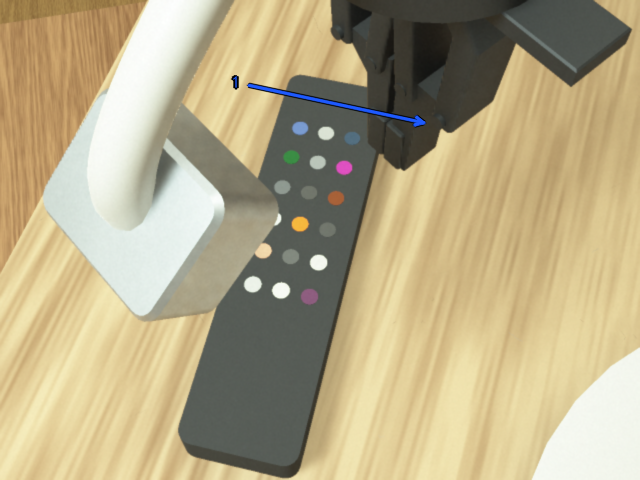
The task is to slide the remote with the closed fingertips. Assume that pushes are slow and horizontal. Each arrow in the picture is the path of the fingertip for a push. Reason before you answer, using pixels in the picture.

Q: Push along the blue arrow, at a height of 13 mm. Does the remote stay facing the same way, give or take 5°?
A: Center of mass: [293, 258]
Path: [249, 85] to [423, 122]
Looking along the push, its line passes 81 mm left of the center of mass.
Pushing on the left turns it clockwise.
Answer: No.
